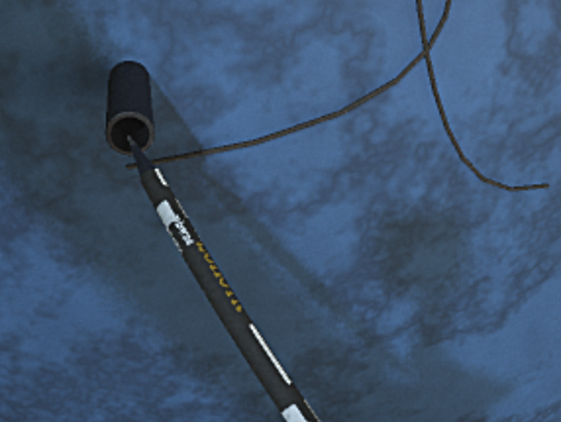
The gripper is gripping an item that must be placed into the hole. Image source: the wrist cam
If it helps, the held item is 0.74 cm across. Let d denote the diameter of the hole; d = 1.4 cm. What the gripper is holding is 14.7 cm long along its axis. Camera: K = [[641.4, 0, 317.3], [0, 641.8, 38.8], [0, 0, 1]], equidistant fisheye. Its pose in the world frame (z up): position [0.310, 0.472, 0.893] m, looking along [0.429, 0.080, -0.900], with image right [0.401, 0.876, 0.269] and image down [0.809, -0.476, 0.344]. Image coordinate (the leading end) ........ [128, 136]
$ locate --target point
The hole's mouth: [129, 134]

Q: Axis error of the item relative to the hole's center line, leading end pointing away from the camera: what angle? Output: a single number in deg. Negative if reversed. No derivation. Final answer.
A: -22
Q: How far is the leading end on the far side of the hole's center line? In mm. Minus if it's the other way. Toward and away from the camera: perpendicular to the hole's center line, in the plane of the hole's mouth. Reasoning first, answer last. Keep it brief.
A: Leading end at [128, 136], hole at [129, 134]
Gap along the axis ≈ 8.9 mm
Pushed straight in, it lands at [128, 124]
Its miss has a component of 10.2 px closer to the camera
Scale that way ≈ 2.53 px/mm
Offset = 10.2 / 2.53 = 4.0 mm
=> -4.0
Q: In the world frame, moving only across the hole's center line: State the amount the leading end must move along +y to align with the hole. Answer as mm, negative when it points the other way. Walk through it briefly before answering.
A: Move right ≈ 0.5 mm, along [0.52, 0.86, 0.00]
Move farther from the camera ≈ 4.0 mm, along [0.86, -0.52, 0.00]
y: 0.5 × 0.86 + 4.0 × -0.52 = -1.6 mm
=> -1.6
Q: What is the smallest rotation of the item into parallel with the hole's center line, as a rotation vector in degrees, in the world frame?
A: [9, -30, 0]
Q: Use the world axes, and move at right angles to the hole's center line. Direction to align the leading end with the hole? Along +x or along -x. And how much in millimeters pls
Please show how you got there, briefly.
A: Move right ≈ 0.5 mm, along [0.52, 0.86, 0.00]
Move farther from the camera ≈ 4.0 mm, along [0.86, -0.52, 0.00]
x: 0.5 × 0.52 + 4.0 × 0.86 = 3.7 mm
=> +x, 3.7 mm
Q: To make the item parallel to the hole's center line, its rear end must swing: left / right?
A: left
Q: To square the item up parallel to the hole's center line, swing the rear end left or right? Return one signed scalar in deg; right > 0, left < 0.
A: -22
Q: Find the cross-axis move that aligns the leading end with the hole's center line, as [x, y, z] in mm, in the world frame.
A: [3.7, -1.7, 0.0]
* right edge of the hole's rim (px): [149, 134]
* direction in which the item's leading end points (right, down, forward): [-0.55, -0.63, 0.55]
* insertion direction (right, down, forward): [-0.27, -0.34, 0.90]
